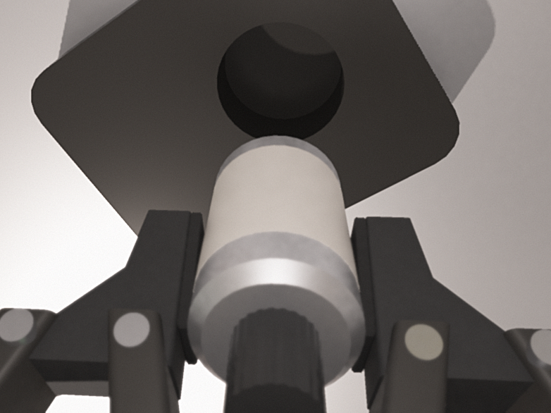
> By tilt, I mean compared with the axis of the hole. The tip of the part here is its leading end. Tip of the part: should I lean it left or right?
Right.
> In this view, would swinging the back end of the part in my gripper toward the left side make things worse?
No
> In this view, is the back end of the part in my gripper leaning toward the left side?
No
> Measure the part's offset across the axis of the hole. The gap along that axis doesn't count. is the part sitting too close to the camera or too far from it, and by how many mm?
too far from the camera, 4.8 mm
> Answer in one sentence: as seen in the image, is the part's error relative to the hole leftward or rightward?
Its error is rightward.
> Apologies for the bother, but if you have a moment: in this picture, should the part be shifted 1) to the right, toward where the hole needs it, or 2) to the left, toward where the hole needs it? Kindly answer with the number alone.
2
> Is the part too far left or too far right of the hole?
right
